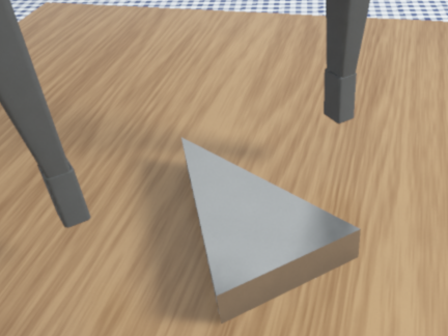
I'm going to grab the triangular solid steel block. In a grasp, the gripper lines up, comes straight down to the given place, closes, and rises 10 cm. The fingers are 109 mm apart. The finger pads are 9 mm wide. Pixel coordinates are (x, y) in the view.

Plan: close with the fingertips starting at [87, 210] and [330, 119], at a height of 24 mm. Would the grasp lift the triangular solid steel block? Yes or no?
No
